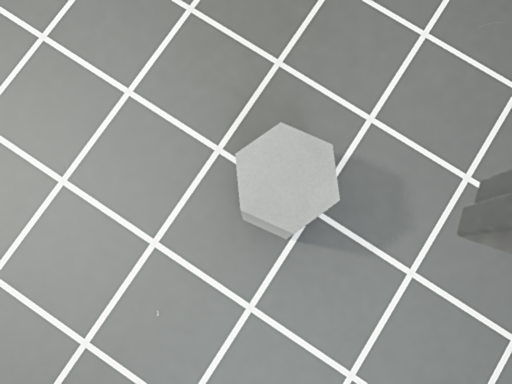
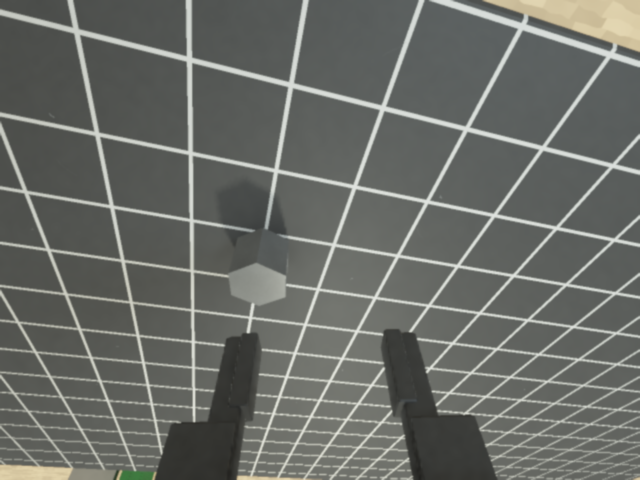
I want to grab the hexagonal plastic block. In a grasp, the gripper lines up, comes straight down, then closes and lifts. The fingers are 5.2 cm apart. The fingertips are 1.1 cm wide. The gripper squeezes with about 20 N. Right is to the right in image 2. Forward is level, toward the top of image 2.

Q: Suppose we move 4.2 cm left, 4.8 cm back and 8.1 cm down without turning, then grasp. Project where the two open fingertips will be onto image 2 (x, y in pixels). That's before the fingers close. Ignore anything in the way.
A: [222, 278] and [295, 277]

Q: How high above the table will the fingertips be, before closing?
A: 2.6 cm

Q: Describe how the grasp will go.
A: It's held firmly, and lifts cleanly.
